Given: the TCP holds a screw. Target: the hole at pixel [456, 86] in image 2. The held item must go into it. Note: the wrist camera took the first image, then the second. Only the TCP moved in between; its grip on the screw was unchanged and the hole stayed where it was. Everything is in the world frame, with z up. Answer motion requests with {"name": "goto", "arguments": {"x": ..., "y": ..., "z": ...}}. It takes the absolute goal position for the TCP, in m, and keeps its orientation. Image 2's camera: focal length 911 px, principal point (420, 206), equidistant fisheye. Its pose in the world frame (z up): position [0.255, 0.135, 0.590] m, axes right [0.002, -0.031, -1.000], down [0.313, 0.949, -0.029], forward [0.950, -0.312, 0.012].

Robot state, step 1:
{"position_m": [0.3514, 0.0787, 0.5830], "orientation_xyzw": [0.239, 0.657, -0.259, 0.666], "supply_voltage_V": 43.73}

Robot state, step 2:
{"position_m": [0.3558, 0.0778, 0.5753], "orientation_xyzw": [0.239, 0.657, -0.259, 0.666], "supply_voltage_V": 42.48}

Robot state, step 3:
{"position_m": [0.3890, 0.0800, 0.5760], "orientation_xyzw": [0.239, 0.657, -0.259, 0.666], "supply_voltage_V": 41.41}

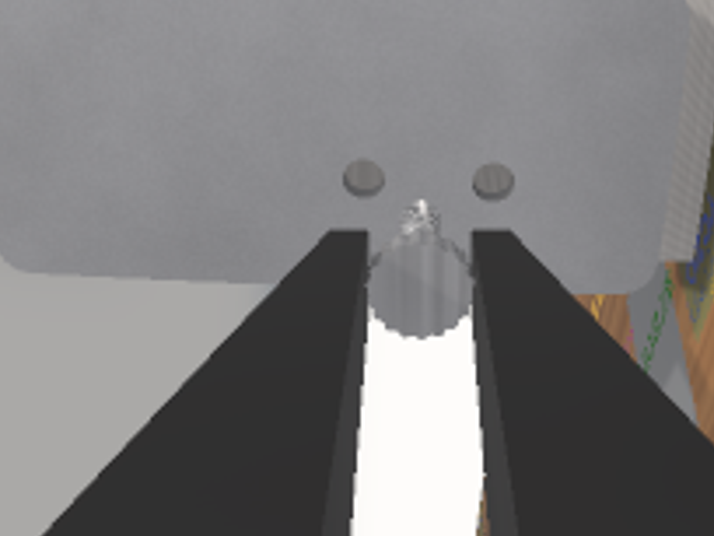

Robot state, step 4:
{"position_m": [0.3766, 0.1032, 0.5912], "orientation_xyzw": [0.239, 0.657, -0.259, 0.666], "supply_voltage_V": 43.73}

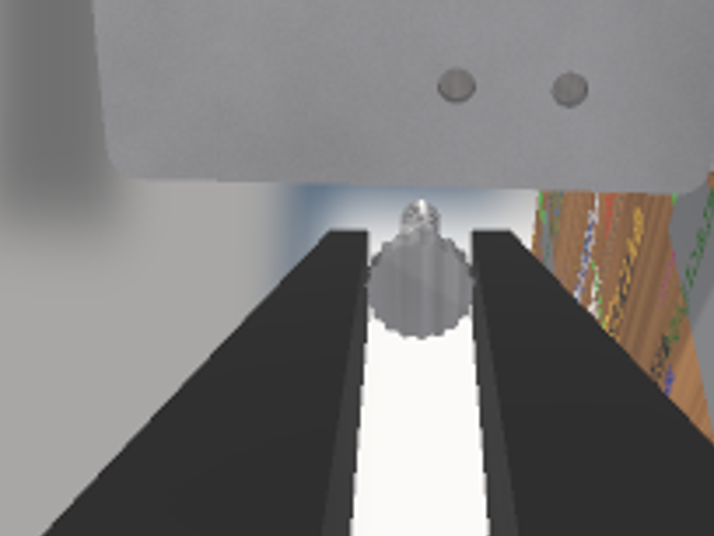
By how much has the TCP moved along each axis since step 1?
[0.0252, 0.0245, 0.0082]
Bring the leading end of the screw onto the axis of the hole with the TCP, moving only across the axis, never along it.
{"name": "goto", "arguments": {"x": 0.3693, "y": 0.0955, "z": 0.5854}}
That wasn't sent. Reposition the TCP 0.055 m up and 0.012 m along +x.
{"name": "goto", "arguments": {"x": 0.3886, "y": 0.1032, "z": 0.6462}}
